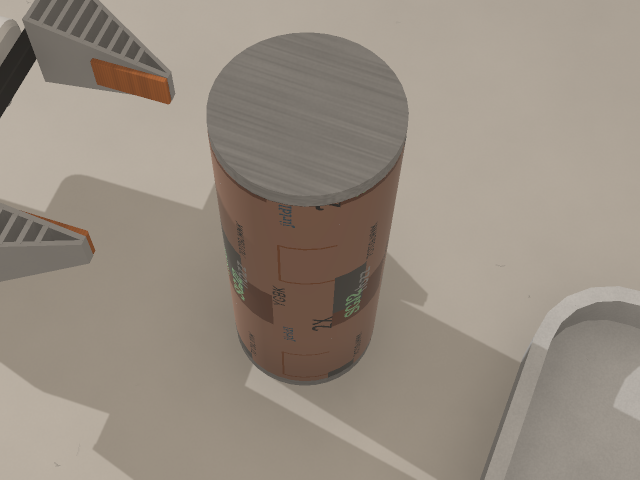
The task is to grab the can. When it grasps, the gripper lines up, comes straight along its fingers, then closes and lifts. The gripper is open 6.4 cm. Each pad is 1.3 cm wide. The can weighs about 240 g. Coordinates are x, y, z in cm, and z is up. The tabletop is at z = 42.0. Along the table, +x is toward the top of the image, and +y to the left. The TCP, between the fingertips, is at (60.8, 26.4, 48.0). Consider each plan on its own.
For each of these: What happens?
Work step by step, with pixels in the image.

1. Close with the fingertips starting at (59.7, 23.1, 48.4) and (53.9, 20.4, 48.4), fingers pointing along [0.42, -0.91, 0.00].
Open fingertips: (227, 185) and (305, 346)
Their height above the table: 6.4 cm
Way in: clear.
The fingers overlap it by 1.1 cm from their tips.
They meet a corner or a slope.
That's too steep for friction to hold.
Answer: It slips out as the fingers close.

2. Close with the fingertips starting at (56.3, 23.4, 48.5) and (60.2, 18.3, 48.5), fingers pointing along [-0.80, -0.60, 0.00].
Open fingertips: (211, 273) and (369, 173)
Their height above the table: 6.5 cm
Way in: clear.
The fingers overlap it by 1.9 cm from their tips.
Width at the pads: 5.0 cm
Once gripped, the pads press on it about 15° from head-on.
Weight: about 240 g
Center of mass: (306, 235)
The pads can hold that.
Answer: It's held firmly, and lifts cleanly.

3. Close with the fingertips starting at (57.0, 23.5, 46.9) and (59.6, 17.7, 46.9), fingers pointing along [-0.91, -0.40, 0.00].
Open fingertips: (211, 277) and (383, 213)
Their height above the table: 4.9 cm
Way in: clear.
The fingers overlap it by 2.0 cm from their tips.
Width at the pads: 5.0 cm
Once gripped, the pads press on it about 20° from head-on.
Weight: about 240 g
Center of mass: (306, 235)
The pads can hold that.
Answer: It's held firmly, and lifts cleanly.

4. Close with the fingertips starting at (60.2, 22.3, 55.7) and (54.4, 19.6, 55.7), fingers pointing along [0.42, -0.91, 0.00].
Open fingertips: (239, 26) and (340, 210)
Their height above the table: 13.7 cm
Way in: clear.
The fingers overlap it by 2.0 cm from their tips.
Width at the pads: 5.0 cm
Once gripped, the pads press on it about 15° from head-on.
Weight: about 240 g
Center of mass: (306, 235)
The pads can hold that.
Answer: It's held firmly, and lifts cleanly.

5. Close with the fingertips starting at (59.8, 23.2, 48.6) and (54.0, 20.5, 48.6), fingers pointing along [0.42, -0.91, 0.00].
Open fingertips: (222, 180) and (300, 340)
Their height above the table: 6.6 cm
Way in: clear.
The fingers overlap it by 1.0 cm from their tips.
They meet a corner or a slope.
That's too steep for friction to hold.
Answer: It slips out as the fingers close.
